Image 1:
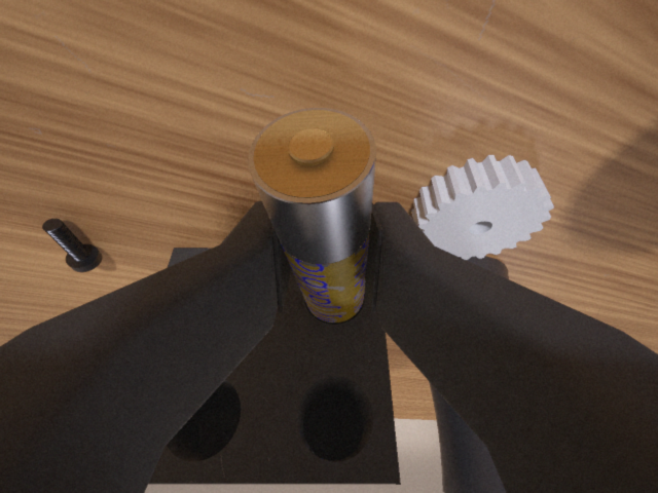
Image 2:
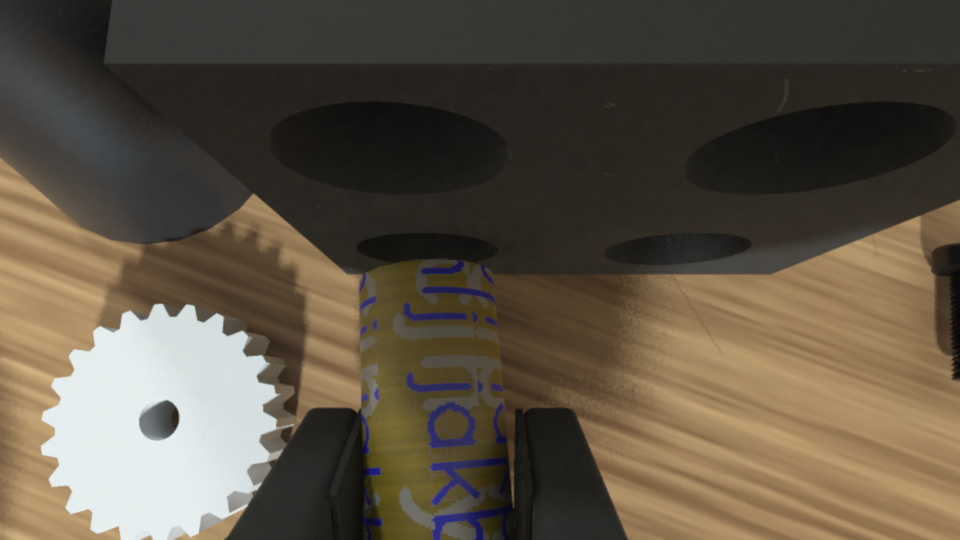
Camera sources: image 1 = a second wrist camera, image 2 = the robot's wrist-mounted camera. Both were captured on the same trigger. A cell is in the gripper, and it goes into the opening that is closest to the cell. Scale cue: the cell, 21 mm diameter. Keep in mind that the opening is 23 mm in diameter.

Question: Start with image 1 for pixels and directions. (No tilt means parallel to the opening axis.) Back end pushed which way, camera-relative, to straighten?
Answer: Away from the camera.

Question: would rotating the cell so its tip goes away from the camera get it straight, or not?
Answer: no

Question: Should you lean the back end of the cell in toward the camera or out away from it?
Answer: away

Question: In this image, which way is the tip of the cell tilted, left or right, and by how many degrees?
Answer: Right, 4 degrees

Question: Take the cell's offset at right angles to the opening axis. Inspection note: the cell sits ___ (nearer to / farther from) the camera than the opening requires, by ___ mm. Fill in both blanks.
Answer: Nearer to, 1.9 mm

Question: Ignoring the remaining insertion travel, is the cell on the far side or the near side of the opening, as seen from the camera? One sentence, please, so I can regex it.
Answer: It is on the near side.
